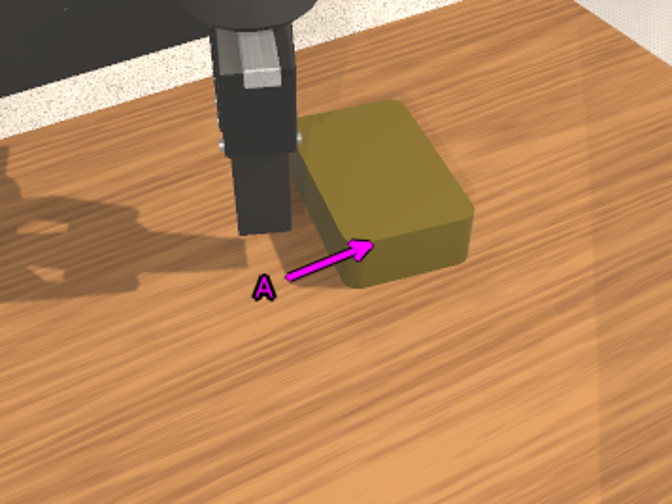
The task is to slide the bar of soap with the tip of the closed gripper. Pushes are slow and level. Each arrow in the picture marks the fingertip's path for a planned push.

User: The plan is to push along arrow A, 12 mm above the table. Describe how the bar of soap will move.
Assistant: It slides, and turns counterclockwise by about 20° (seen from above).
